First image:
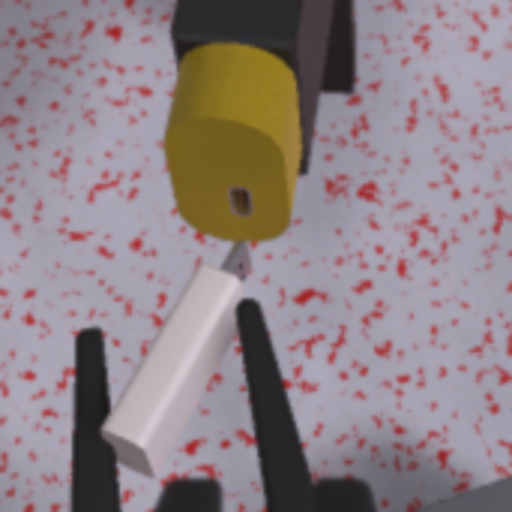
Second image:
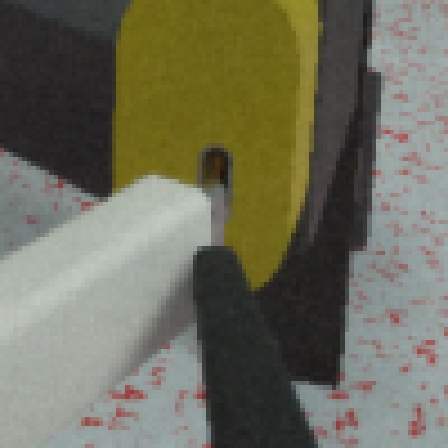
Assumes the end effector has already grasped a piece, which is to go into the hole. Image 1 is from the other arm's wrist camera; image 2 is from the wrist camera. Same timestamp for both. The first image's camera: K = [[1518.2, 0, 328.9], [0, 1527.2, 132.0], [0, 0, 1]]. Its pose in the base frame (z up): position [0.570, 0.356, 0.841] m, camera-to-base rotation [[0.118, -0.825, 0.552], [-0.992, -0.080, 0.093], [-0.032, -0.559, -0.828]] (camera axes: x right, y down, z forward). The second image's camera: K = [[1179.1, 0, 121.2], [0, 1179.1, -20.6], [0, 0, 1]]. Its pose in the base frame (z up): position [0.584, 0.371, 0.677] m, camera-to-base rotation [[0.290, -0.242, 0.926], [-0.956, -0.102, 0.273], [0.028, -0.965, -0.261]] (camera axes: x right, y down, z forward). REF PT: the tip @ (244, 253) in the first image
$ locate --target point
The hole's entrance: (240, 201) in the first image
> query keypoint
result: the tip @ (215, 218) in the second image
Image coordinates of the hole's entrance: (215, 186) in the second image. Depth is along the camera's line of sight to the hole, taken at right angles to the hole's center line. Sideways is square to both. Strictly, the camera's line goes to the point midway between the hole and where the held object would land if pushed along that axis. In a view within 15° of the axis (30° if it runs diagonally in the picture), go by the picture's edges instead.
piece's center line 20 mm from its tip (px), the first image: (186, 354)
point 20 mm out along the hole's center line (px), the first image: (222, 306)
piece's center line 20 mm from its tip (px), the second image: (94, 301)
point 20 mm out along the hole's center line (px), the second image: (168, 272)
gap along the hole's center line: 11 mm
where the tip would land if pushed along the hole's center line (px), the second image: (237, 175)
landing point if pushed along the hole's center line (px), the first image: (253, 197)
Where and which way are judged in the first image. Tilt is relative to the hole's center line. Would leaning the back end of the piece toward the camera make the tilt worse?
No
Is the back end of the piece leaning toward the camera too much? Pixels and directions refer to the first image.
No
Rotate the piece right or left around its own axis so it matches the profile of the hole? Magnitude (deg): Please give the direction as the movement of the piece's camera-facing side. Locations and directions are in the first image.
right, 2°
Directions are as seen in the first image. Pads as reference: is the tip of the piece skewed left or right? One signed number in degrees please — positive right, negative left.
36
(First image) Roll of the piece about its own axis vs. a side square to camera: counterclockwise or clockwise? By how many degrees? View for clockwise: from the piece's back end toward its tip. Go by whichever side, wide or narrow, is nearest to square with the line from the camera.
Hard to tell from this view: probably between 1° clockwise and 27° counterclockwise. A closer look or another angle would help.
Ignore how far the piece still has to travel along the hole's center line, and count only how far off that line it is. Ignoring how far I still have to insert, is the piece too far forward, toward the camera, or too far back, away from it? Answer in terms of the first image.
It's too far forward.
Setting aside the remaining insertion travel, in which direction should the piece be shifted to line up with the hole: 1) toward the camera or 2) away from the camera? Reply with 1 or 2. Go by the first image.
2
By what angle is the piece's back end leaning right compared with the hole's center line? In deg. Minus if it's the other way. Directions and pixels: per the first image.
-19
